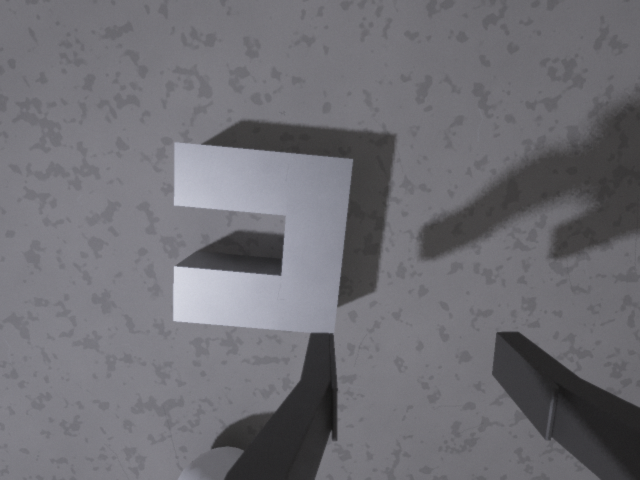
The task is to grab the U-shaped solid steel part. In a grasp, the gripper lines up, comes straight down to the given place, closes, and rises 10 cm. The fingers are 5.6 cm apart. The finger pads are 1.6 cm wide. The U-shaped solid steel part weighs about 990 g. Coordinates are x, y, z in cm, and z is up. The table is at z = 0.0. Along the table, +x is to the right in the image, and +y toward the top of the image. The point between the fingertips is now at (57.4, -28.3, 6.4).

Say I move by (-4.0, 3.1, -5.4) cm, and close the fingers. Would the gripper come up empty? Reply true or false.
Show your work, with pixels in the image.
Open fingertips: (247, 236) and (363, 235)
Their height above the table: 1.0 cm
Way in: clear.
The fingers overlap it by 1.8 cm from their tips.
Width at the pads: 2.7 cm
Once gripped, the pads press on it head-on.
Weight: about 990 g
Center of mass: (271, 238), 2.0 cm horizontally from the middle of where it's gripped
The pads can hold that.
Answer: false

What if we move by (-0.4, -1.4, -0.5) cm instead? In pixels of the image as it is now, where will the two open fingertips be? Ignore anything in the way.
(321, 380) and (472, 379)

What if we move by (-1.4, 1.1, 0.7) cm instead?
(291, 333) and (464, 333)
